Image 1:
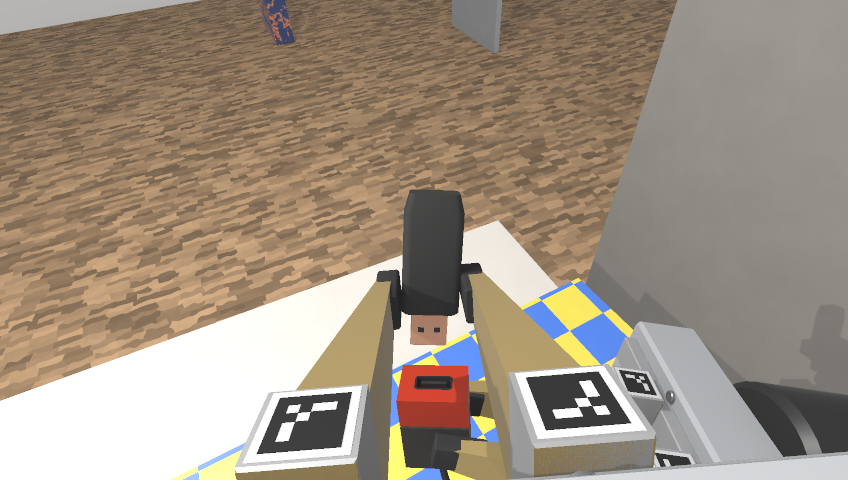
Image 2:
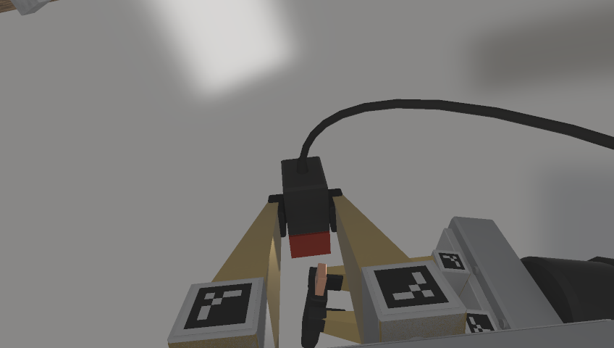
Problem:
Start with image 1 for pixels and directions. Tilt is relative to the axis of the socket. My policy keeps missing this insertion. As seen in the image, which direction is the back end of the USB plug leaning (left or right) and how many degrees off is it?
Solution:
Right, 7 degrees

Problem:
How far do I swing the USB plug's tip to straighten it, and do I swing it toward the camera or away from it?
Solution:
12°, away from the camera

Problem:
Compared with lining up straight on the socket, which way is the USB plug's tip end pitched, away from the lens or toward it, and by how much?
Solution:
Toward the lens, 12°

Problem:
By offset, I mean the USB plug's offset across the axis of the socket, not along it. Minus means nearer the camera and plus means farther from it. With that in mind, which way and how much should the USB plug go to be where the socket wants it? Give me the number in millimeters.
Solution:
+5.8 mm

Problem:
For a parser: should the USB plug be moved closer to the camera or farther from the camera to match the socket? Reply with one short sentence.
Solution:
It should be moved farther from the camera.

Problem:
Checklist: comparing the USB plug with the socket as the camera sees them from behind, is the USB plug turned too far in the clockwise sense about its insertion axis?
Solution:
No

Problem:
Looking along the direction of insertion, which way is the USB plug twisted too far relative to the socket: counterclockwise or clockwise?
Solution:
counterclockwise

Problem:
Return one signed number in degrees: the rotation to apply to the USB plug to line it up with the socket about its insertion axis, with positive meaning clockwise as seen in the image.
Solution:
7

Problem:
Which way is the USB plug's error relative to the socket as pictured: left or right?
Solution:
Left
